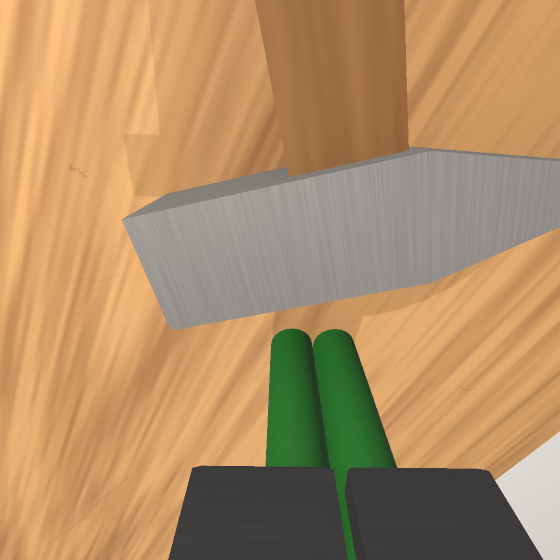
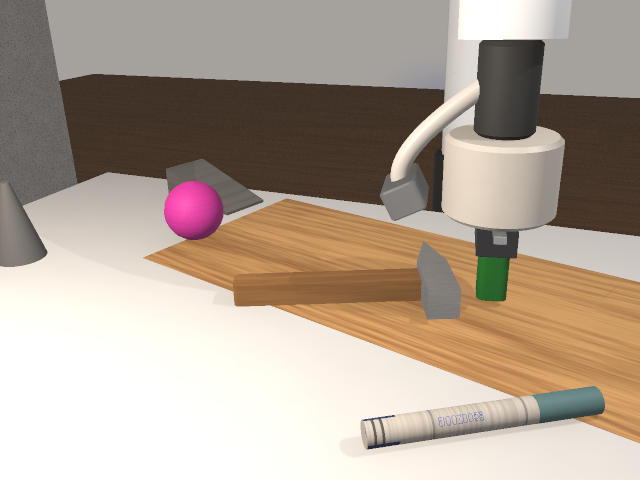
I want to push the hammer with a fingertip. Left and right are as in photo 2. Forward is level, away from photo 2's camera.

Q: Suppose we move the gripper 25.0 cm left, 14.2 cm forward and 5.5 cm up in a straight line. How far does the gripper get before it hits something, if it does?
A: About 2.1 cm
